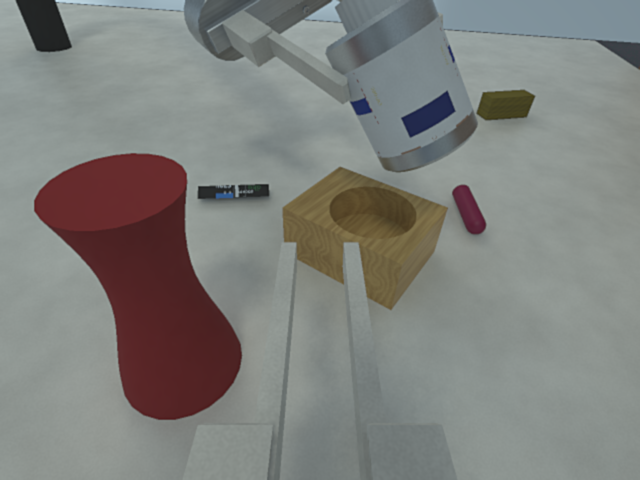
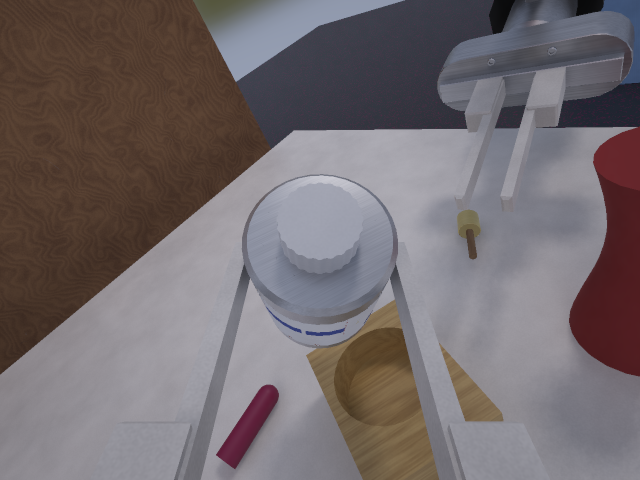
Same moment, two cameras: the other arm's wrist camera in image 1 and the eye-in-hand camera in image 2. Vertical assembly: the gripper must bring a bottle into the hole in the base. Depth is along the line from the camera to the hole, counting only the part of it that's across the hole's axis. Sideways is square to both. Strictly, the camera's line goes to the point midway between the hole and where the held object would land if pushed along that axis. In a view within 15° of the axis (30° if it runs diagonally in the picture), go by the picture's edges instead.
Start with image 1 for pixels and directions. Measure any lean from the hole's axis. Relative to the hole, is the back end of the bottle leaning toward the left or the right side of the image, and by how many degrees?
Toward the left side, 33.7 degrees
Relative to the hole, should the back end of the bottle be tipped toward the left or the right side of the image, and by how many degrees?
Toward the right side, 33.7 degrees
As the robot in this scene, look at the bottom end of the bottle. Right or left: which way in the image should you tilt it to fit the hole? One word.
left
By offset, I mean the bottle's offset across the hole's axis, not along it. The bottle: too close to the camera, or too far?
Too close
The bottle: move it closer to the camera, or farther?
Farther
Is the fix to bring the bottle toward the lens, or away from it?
Away from the lens, 1.3 mm.
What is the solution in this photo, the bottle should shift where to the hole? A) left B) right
A
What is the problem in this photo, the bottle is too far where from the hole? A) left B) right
B
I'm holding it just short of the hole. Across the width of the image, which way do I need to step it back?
To the left.
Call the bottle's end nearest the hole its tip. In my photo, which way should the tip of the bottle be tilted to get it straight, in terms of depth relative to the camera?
Away from the camera
